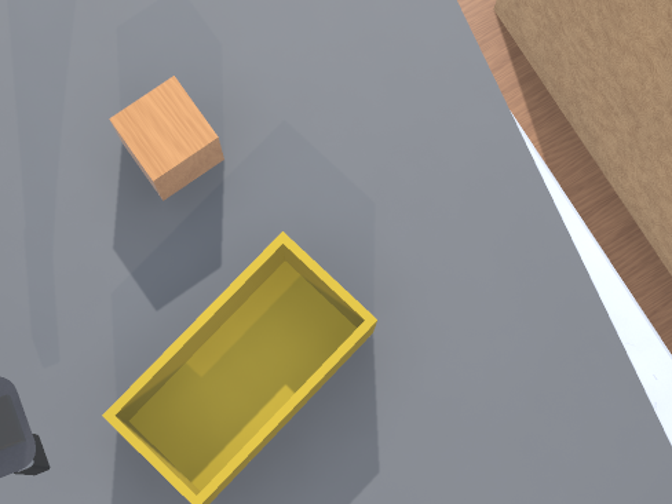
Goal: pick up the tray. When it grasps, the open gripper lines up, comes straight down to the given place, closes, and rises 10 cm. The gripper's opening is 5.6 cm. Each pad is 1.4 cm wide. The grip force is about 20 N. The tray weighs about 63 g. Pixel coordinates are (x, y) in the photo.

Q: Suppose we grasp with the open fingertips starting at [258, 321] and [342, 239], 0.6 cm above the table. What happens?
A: It's held firmly, and lifts cleanly.
